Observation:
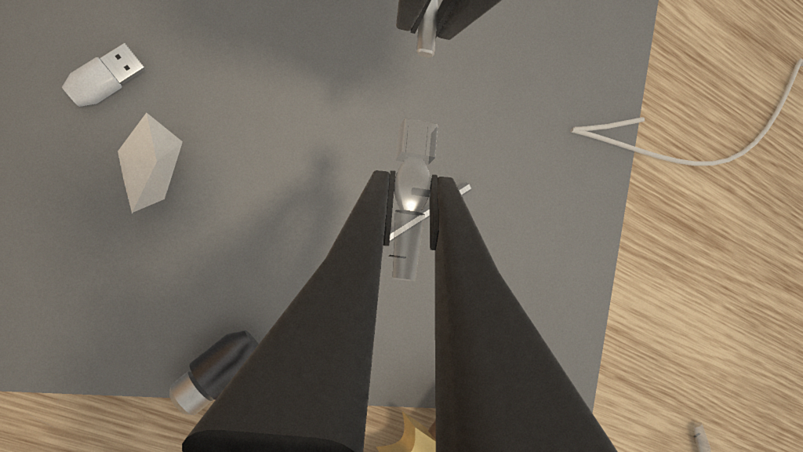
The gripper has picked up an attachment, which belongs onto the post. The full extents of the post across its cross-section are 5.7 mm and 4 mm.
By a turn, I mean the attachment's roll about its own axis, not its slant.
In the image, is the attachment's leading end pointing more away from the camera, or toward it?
away
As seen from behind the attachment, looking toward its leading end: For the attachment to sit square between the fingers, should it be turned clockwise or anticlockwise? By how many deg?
anticlockwise, 10.4°
